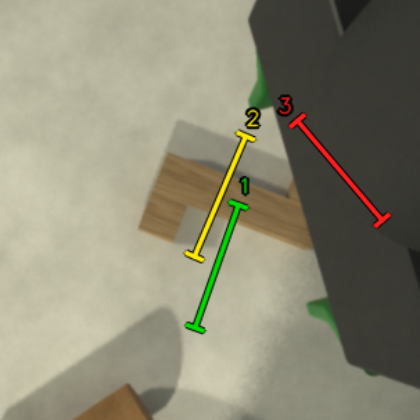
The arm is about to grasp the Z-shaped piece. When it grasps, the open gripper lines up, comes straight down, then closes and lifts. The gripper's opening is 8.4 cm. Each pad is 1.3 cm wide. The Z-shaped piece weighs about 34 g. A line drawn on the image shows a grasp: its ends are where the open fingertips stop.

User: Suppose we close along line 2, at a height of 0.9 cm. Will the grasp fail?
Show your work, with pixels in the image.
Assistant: Open fingertips: (194, 256) and (245, 136)
Way in: clear.
The fingers overlap it by 0.6 cm from their tips.
Width at the pads: 2.3 cm
Once gripped, the pads press on it head-on.
Weight: about 34 g
Center of mass: (237, 201), 1.2 cm horizontally from the middle of where it's gripped
The pads can hold that.
Answer: No
